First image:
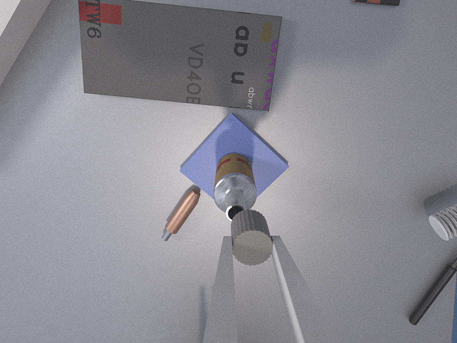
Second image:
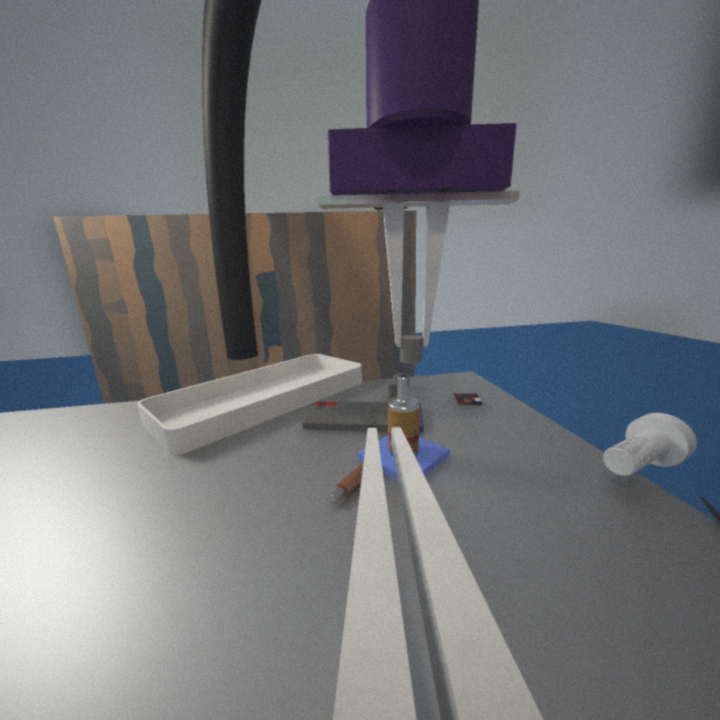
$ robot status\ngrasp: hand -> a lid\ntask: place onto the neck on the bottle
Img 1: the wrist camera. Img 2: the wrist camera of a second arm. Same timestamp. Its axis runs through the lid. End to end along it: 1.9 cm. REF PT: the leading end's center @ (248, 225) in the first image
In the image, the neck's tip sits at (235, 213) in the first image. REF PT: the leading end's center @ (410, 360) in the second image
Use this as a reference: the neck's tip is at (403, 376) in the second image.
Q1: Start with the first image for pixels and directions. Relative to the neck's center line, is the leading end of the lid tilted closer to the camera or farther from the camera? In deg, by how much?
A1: 0°

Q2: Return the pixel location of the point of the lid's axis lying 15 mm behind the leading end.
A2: (251, 243)

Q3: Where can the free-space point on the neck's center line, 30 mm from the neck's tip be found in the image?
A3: (237, 247)

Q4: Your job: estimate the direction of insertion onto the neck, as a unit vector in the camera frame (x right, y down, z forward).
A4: [0.00, -0.35, 0.94]

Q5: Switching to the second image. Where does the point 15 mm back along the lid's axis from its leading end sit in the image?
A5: (411, 341)

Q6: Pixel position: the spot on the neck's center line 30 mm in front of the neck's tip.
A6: (403, 338)

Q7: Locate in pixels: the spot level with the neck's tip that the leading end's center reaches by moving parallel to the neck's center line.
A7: (410, 375)

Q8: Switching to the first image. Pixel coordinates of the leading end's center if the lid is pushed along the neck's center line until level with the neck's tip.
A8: (247, 213)

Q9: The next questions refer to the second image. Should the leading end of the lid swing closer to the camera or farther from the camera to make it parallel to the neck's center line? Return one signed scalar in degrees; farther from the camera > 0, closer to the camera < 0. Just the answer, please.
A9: 1
